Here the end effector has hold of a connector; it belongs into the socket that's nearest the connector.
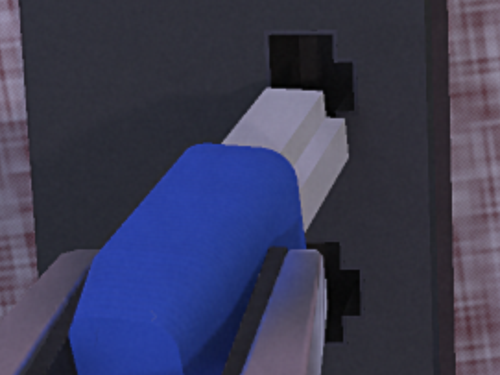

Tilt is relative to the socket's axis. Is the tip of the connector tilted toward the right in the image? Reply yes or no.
yes
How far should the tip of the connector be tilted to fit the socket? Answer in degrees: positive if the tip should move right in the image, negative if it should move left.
-8.9°
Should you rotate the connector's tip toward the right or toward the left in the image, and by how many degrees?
Toward the left, 8.9°
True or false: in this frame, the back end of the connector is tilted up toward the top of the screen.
False
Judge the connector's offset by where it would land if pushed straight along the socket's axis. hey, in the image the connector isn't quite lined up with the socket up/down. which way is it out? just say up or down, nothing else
down
